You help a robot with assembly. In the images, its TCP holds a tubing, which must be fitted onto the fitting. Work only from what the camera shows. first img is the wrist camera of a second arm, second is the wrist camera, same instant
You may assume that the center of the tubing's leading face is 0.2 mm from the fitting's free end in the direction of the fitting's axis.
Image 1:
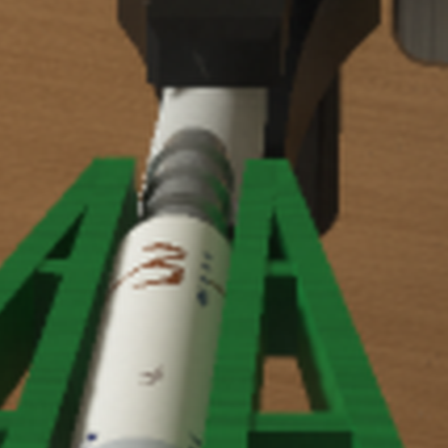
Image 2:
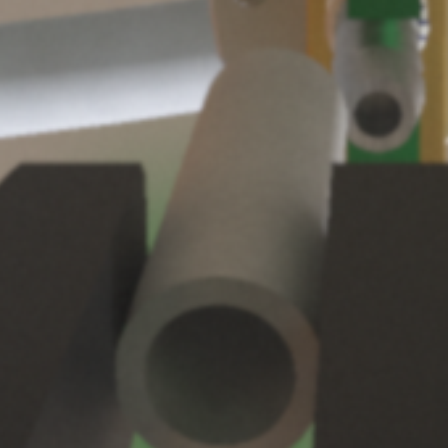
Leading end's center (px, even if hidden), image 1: [193, 242]
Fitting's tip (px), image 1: [193, 159]
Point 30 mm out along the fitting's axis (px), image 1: [209, 59]
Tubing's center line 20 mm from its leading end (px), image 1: [205, 168]
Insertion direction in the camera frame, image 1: [0.03, 0.23, -0.97]
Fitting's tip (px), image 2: [378, 114]
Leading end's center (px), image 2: [274, 116]
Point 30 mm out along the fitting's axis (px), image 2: [380, 274]
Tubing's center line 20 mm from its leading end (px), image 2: [254, 213]
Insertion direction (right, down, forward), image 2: [0.00, -0.20, 0.98]
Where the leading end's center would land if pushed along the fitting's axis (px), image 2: [274, 115]
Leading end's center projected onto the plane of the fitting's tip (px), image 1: [193, 243]

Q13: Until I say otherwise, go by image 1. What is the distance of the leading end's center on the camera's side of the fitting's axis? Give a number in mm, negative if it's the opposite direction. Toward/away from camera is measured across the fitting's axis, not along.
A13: -7.7

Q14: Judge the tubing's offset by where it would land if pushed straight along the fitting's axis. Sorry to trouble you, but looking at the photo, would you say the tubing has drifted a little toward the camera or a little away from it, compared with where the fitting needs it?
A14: away

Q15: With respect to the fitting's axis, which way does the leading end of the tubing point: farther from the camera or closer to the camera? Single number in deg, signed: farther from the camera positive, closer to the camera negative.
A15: -0.7
